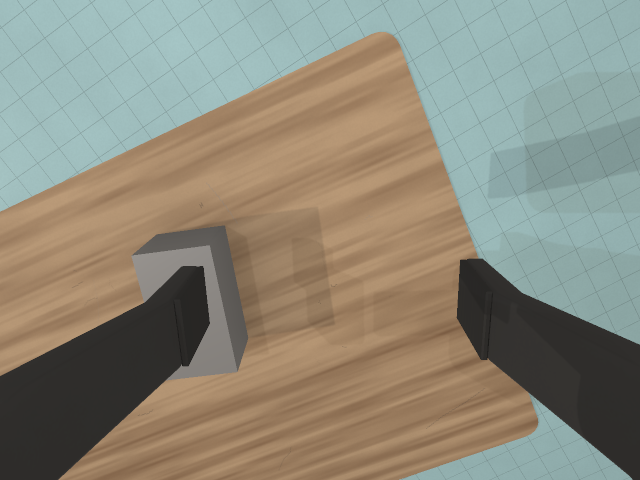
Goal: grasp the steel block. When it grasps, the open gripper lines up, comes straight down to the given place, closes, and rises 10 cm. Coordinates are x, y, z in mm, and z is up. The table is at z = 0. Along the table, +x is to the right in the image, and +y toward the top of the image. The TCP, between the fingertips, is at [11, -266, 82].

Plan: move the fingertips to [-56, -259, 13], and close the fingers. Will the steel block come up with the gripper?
No.

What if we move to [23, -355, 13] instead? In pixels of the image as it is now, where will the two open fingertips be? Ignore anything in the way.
[273, 398] and [430, 395]

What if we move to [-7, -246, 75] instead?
[153, 229] and [402, 222]

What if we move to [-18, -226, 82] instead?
[102, 170] and [372, 162]

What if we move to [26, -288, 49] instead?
[268, 312] and [469, 308]
